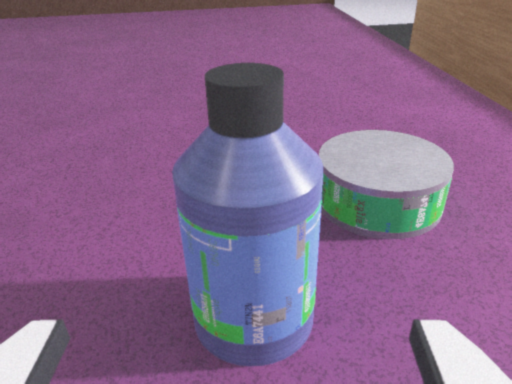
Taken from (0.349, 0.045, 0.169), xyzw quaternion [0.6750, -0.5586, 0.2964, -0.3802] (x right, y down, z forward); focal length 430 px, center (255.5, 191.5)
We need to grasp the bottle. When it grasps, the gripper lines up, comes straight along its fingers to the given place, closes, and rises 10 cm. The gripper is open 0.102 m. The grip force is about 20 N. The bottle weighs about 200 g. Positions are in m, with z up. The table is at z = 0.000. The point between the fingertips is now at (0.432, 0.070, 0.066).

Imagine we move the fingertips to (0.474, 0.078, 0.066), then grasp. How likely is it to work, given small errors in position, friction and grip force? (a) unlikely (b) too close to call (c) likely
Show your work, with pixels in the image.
Open fingertips: (110, 240) and (376, 238)
Their height above the table: 0.066 m
Way in: clear.
The fingers overlap it by 0.008 m from their tips.
They meet a corner or a slope.
That's too steep for friction to hold.
Answer: a
